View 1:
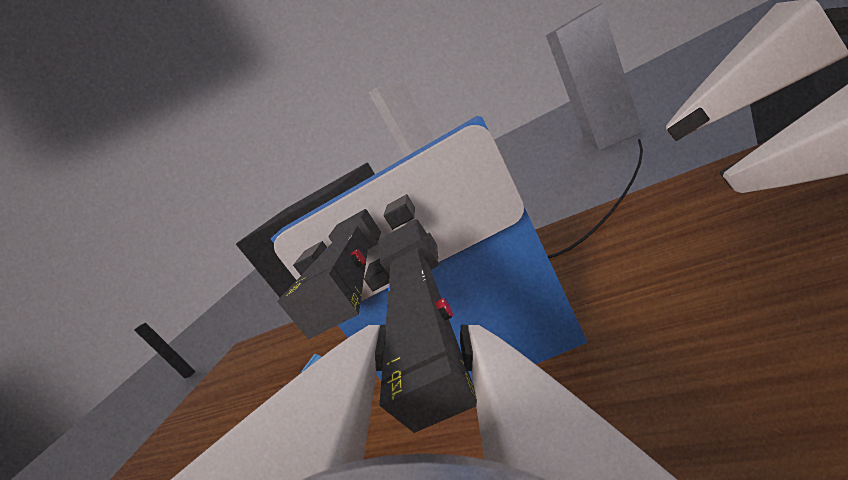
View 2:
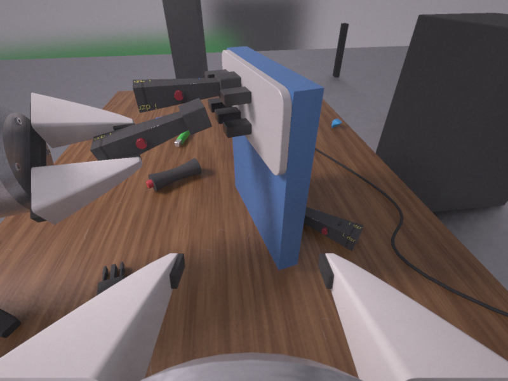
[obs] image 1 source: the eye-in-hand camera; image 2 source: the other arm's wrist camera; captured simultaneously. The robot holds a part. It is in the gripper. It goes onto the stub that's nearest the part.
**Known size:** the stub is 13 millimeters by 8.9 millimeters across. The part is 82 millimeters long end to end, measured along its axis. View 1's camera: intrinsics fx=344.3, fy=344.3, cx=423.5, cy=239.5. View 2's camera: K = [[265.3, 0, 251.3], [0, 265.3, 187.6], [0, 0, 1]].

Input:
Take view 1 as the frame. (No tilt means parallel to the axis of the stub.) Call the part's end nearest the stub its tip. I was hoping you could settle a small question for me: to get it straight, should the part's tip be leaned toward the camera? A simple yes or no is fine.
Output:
No
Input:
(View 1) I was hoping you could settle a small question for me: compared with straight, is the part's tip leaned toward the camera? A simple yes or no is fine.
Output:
Yes
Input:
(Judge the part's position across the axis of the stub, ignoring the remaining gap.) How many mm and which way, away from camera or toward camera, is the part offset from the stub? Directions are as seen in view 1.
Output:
6.7 mm away from the camera.
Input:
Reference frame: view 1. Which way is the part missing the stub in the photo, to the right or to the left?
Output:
It's missing it to the right.
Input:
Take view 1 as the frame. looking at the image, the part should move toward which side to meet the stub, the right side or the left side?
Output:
the left side
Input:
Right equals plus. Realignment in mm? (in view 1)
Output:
-5.7 mm
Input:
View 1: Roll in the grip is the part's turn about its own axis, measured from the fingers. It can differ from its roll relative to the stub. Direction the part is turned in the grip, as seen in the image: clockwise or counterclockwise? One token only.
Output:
counterclockwise
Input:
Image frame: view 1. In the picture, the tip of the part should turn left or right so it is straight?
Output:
right
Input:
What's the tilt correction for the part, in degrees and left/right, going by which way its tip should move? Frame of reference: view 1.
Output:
9° right
